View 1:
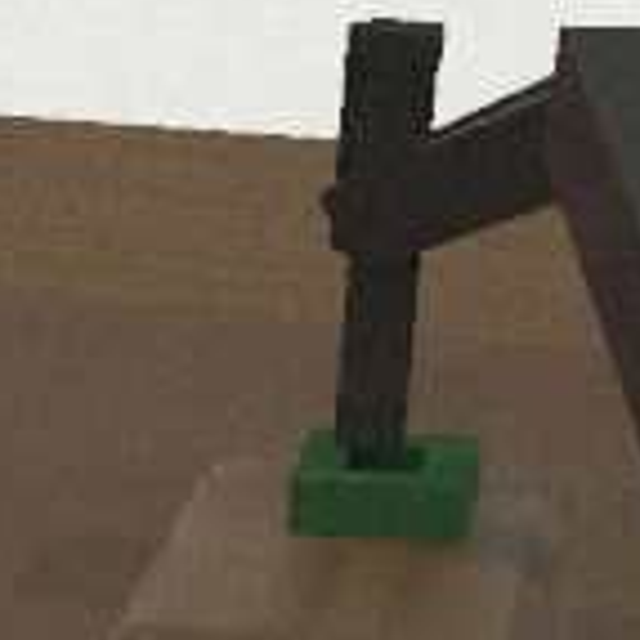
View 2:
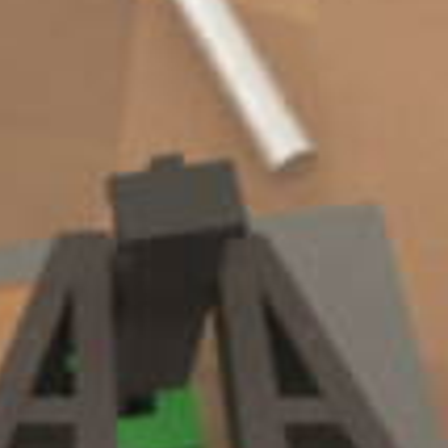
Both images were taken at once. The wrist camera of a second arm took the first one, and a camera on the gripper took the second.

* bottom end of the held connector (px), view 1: [369, 439]
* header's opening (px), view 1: [386, 457]
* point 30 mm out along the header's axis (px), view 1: [386, 7]
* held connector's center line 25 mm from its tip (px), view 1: [402, 69]
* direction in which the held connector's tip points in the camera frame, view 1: [-0.07, 0.99, 0.10]
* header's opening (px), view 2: [106, 392]
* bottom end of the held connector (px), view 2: [140, 369]
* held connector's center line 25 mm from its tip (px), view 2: [173, 219]
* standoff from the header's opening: 0.4 mm
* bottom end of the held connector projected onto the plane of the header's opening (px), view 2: [140, 372]
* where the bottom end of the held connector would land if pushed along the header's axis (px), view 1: [369, 445]

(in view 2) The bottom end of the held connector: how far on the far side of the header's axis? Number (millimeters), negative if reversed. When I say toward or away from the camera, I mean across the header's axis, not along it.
2.0

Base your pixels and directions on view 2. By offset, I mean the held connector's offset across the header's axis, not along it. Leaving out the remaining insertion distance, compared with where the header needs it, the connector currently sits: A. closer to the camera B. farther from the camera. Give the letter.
B

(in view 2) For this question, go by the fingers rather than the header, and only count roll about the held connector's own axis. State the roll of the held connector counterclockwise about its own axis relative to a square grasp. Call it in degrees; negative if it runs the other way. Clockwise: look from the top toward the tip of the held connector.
10.4

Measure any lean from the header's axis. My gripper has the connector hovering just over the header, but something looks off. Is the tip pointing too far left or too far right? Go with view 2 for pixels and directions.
Too far left.

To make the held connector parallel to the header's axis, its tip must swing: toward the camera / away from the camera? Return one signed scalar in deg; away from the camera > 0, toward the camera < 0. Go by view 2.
-4.1
